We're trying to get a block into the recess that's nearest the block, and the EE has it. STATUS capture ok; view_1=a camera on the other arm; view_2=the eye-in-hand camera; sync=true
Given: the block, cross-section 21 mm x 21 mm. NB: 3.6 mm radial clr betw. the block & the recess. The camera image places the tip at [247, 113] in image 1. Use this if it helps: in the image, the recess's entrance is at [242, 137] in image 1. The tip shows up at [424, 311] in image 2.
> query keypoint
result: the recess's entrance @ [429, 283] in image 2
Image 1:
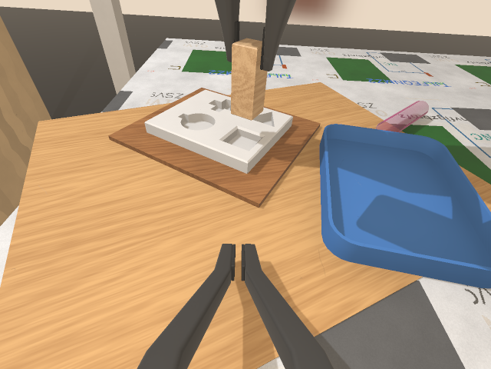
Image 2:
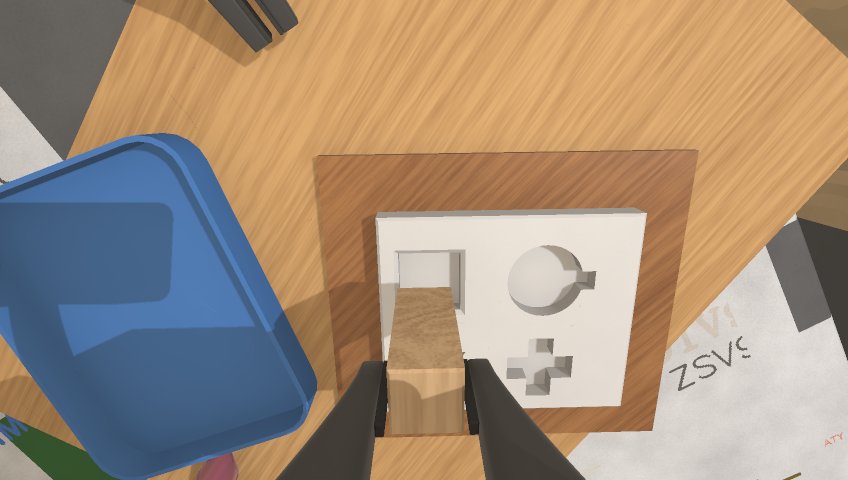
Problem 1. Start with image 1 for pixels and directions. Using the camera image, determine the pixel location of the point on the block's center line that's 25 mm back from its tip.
[248, 84]

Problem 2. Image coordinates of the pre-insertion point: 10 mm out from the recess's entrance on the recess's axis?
[243, 128]

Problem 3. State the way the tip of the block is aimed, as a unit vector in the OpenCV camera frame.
[-0.05, 0.74, 0.67]

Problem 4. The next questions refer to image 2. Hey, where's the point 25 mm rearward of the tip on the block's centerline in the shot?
[425, 344]

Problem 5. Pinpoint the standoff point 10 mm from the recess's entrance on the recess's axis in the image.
[430, 292]

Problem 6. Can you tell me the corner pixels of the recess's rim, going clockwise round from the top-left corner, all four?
[397, 254], [461, 253], [460, 311], [399, 312]

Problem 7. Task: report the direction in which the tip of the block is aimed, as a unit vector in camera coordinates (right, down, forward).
[-0.02, -0.29, 0.96]

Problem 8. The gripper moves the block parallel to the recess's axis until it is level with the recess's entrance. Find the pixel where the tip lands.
[424, 285]

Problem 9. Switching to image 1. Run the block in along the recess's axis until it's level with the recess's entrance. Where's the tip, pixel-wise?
[245, 137]

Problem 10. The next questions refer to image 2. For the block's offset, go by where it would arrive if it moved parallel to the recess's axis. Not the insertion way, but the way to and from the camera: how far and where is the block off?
1 mm too far from the camera

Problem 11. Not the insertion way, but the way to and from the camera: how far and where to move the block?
1 mm closer to the camera
